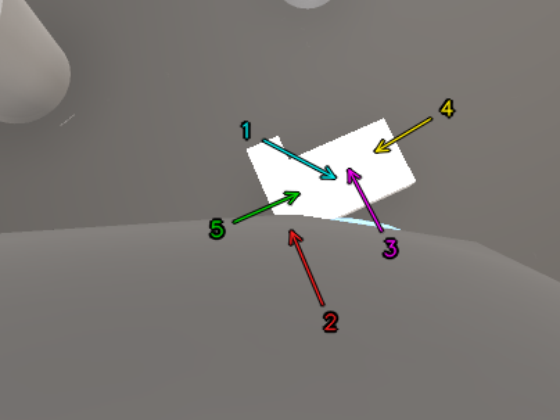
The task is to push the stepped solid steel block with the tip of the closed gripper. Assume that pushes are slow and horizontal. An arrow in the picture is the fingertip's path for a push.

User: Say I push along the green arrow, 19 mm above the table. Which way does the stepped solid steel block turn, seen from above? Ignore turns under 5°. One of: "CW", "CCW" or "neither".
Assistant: neither
